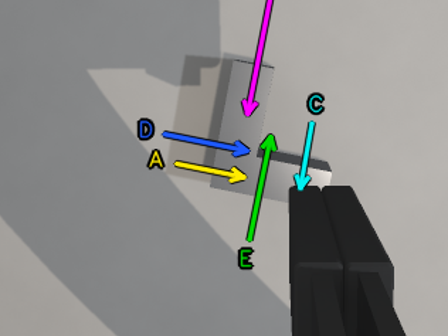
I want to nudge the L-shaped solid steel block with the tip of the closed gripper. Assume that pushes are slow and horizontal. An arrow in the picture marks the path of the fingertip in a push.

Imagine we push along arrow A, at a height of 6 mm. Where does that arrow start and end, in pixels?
From (176, 163) to (243, 177)

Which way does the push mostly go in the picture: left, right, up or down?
right

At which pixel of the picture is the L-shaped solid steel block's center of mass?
(260, 145)

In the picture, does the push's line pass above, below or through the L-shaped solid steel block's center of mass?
Below it

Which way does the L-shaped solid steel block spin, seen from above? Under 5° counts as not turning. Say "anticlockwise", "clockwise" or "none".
anticlockwise
